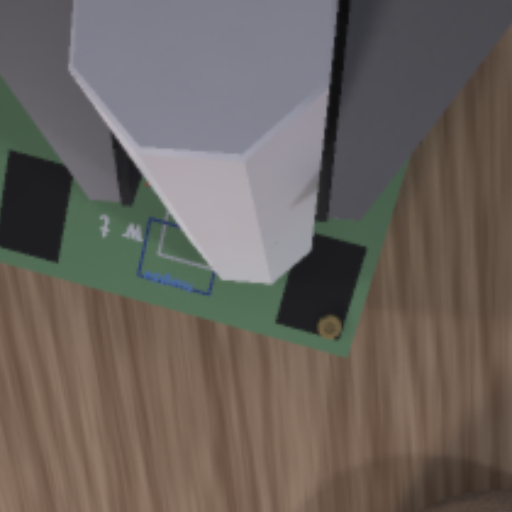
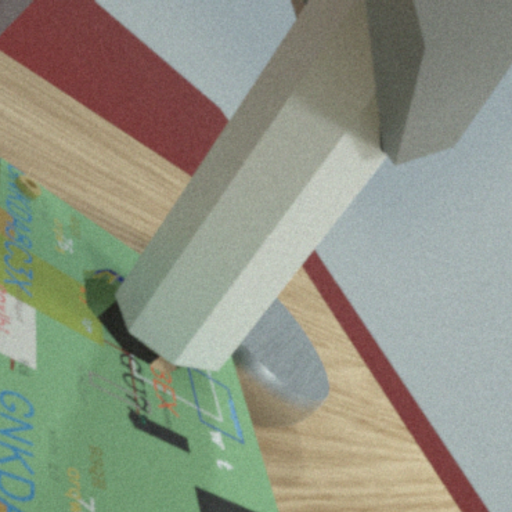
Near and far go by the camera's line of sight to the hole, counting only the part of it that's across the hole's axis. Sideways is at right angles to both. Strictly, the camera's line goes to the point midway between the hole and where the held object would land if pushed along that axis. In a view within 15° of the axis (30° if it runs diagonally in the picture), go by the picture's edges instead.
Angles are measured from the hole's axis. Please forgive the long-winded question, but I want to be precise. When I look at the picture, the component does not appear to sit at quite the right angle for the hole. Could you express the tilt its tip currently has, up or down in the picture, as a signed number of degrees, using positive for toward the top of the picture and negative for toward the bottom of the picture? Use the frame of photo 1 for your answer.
-15°
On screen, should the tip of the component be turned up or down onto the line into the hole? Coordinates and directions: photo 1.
up
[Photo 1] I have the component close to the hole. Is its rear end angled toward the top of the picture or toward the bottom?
Top
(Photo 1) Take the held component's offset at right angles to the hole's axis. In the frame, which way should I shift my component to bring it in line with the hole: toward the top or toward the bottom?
top
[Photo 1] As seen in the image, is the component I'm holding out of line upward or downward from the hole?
downward
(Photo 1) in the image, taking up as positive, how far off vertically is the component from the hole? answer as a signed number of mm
-6.9 mm
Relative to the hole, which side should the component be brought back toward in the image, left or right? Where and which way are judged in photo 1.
Right
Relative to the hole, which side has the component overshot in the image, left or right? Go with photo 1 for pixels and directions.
Left
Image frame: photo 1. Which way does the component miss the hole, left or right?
left
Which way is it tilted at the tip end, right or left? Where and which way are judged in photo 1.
left
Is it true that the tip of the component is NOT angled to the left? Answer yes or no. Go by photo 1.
no
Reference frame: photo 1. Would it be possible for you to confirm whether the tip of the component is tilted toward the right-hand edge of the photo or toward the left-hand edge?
It is tilted toward the left-hand edge.
